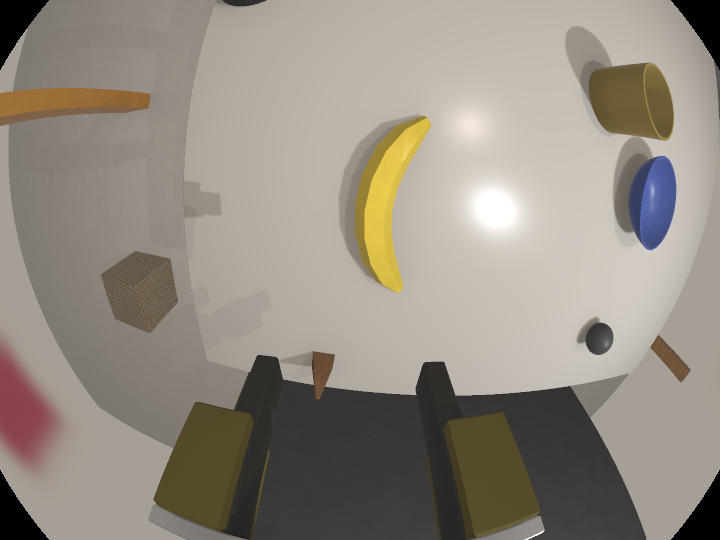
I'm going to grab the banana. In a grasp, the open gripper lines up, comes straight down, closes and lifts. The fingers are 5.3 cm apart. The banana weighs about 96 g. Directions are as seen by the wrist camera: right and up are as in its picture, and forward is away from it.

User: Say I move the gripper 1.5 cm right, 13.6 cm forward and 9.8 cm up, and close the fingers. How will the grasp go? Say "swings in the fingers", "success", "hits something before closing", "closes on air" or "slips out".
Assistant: success

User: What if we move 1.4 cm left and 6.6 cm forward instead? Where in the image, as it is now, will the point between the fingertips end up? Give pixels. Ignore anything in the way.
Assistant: (332, 333)

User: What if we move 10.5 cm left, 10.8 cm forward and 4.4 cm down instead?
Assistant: (237, 364)

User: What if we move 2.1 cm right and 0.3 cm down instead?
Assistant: (404, 380)

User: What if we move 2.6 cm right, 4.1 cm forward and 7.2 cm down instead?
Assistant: (395, 448)

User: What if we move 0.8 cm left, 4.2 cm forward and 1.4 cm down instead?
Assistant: (338, 368)

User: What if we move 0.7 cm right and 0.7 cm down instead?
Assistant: (367, 390)

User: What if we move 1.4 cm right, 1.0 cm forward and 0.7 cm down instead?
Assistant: (383, 381)

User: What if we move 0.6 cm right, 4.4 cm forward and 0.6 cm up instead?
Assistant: (363, 333)
